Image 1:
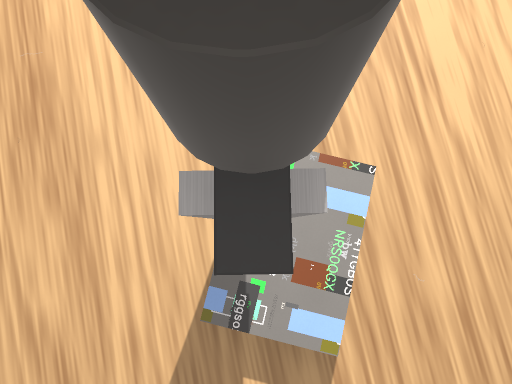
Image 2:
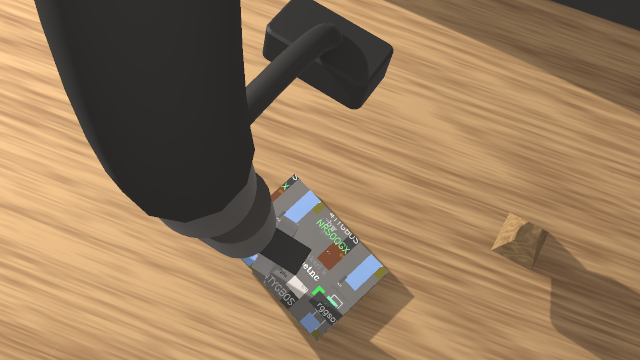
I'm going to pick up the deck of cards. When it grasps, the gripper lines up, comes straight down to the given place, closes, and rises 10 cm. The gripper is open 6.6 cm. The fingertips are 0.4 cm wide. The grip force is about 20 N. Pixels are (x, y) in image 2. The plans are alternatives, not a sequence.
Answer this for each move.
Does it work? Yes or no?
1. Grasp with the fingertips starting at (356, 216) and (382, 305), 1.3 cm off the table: No
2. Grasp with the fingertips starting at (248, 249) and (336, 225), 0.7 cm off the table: No
